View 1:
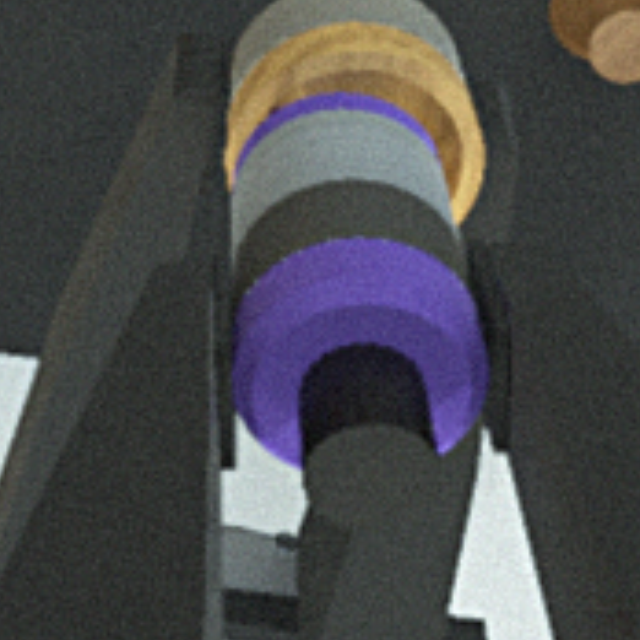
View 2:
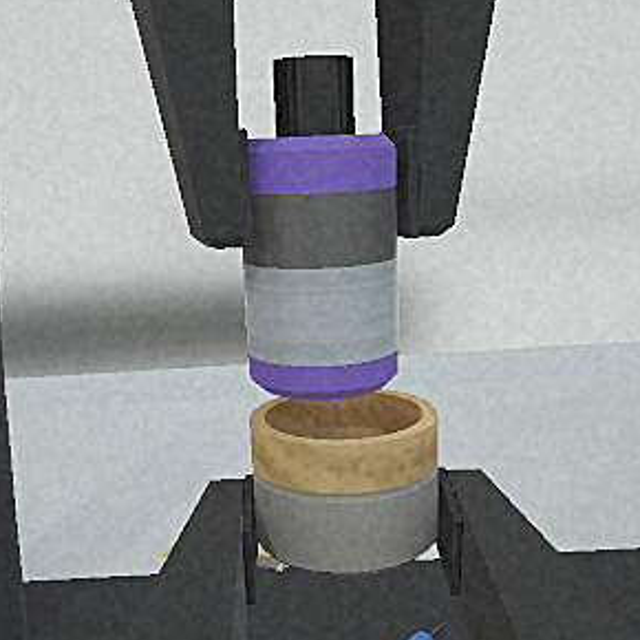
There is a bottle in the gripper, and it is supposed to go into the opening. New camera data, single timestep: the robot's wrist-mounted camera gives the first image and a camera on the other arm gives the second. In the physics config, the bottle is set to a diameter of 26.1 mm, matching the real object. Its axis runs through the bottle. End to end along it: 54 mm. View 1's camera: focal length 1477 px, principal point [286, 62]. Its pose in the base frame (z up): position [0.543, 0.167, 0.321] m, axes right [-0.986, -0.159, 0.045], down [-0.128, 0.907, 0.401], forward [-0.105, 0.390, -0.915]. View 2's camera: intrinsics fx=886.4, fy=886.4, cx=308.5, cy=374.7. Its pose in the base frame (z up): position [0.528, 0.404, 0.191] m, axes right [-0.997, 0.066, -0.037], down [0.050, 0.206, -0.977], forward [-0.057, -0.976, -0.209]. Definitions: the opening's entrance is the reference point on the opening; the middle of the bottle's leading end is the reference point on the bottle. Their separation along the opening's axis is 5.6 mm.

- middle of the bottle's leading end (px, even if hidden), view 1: [336, 177]
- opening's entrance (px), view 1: [355, 166]
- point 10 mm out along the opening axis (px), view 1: [361, 207]
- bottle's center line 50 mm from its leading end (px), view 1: [368, 448]
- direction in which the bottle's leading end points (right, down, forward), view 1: [-0.03, -0.45, 0.89]
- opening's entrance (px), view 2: [343, 413]
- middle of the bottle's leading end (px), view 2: [324, 382]
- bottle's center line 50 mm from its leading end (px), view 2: [313, 85]
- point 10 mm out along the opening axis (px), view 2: [341, 358]
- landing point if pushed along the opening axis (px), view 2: [325, 412]
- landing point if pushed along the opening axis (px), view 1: [333, 154]
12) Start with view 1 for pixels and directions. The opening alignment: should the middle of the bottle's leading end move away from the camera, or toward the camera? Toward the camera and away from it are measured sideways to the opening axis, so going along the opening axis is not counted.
away
